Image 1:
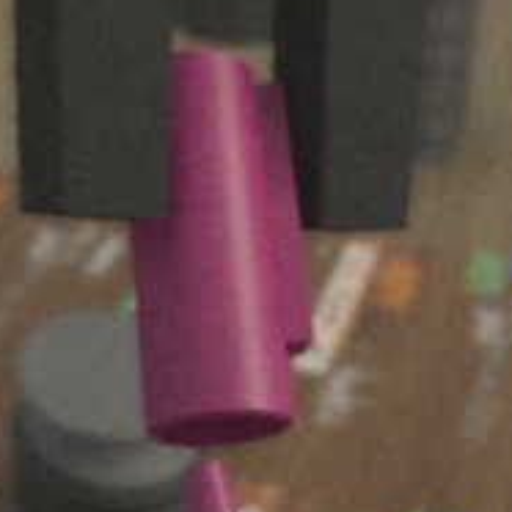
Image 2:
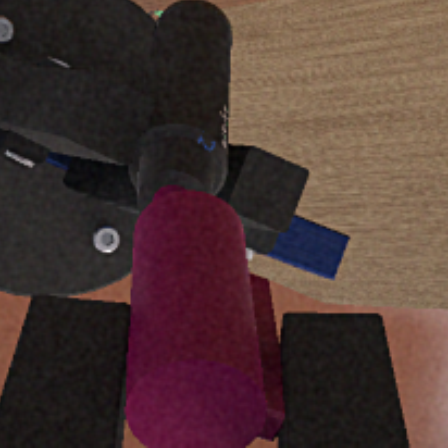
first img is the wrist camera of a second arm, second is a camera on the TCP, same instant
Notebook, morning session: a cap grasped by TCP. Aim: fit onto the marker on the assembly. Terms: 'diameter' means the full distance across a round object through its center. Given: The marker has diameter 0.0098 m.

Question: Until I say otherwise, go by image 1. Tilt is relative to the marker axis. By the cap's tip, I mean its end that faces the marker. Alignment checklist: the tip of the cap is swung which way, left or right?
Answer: left
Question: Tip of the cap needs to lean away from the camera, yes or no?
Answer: Yes
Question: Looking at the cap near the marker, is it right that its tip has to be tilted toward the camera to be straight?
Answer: No
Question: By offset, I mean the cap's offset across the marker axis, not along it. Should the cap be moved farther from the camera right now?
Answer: No
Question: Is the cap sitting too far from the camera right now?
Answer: Yes
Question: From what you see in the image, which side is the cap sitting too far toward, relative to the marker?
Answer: The right
